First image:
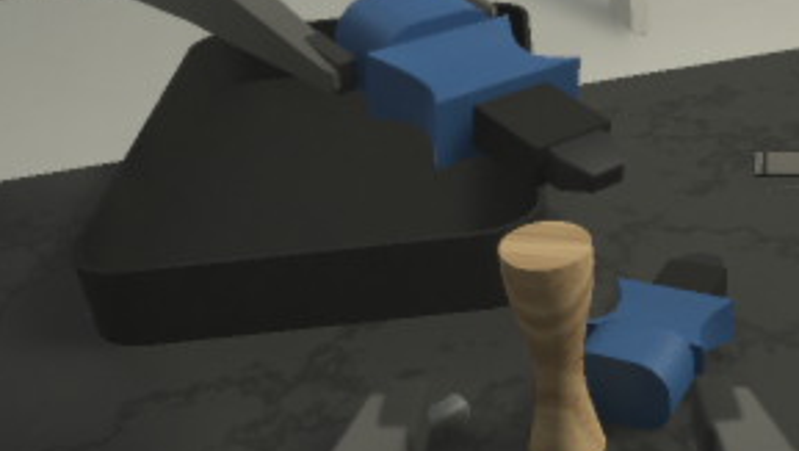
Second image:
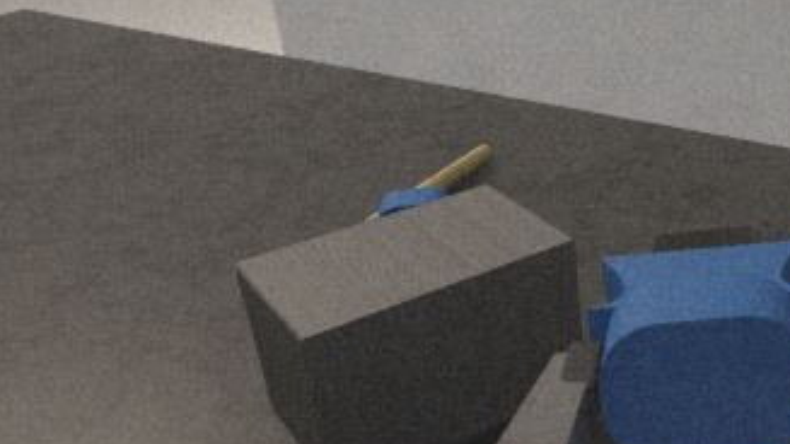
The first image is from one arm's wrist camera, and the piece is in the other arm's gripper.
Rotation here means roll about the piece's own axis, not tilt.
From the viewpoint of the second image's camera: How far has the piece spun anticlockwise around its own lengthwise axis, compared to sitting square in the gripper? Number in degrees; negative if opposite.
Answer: +4
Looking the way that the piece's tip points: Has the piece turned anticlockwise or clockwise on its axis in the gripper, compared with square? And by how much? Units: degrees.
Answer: 4° anticlockwise
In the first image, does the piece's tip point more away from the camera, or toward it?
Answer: toward
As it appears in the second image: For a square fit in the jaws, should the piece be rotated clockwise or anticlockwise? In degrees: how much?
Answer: 4° clockwise
